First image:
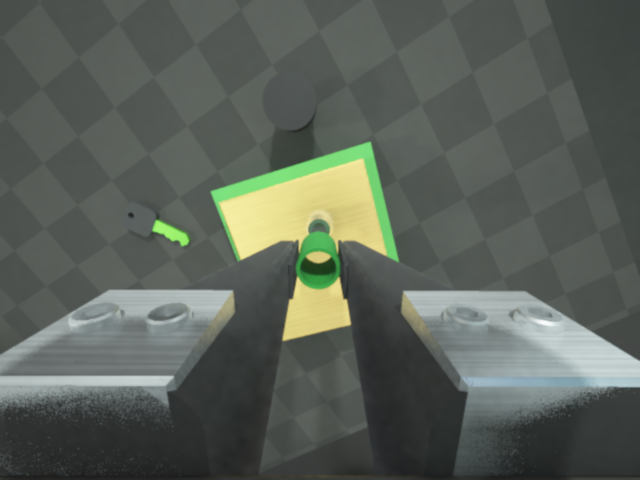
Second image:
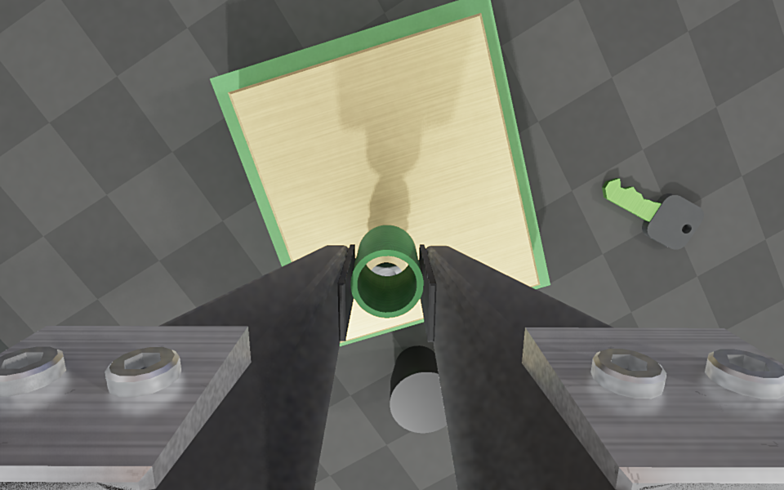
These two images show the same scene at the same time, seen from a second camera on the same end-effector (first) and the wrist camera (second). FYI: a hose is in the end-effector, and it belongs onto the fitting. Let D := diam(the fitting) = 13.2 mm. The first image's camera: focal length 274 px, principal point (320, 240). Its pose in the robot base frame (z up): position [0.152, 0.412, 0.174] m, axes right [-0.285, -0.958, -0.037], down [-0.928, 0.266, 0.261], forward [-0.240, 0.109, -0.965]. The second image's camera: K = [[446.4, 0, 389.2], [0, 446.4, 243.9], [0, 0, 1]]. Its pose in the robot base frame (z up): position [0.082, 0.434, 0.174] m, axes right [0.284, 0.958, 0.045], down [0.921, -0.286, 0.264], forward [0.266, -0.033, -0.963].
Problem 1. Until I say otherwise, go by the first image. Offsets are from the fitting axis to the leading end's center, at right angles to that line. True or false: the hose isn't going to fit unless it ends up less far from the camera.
True

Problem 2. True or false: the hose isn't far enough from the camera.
False
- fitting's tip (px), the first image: (319, 229)
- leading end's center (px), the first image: (318, 248)
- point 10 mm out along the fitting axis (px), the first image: (318, 235)
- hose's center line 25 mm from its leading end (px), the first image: (318, 268)
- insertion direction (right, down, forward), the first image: [0.04, -0.26, 0.96]
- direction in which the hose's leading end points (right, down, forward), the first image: [0.00, -0.26, 0.96]
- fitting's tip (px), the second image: (386, 279)
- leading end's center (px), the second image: (387, 253)
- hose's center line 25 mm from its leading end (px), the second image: (387, 284)
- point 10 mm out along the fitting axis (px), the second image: (387, 291)
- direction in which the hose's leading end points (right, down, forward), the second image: [0.00, -0.26, 0.96]
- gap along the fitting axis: 2.2 mm
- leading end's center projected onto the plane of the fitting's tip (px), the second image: (386, 251)
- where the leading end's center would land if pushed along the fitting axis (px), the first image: (318, 247)

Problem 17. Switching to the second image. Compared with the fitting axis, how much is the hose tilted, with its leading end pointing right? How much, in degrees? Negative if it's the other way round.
+2.3

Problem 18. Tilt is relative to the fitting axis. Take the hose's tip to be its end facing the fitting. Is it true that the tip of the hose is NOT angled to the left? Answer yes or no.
yes

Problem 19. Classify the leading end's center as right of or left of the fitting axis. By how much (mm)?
right, 1.2 mm

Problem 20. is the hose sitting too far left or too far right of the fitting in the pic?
too far right
